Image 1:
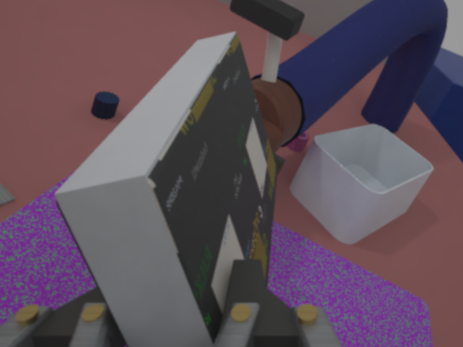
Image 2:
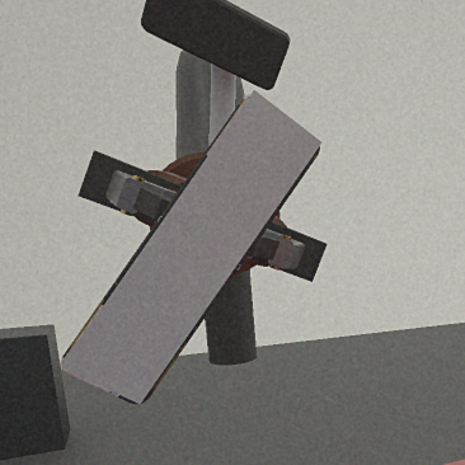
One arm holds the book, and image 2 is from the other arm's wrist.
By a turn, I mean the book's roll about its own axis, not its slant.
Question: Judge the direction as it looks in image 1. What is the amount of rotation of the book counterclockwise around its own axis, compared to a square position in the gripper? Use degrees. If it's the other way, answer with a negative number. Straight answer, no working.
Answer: +13
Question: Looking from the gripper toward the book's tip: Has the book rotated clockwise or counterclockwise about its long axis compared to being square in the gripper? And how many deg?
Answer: 13° counterclockwise
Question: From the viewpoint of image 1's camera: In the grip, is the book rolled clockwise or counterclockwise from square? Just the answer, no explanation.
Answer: Counterclockwise
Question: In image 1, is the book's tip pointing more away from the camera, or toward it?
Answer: Away
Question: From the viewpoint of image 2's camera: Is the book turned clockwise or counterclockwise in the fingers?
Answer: Clockwise
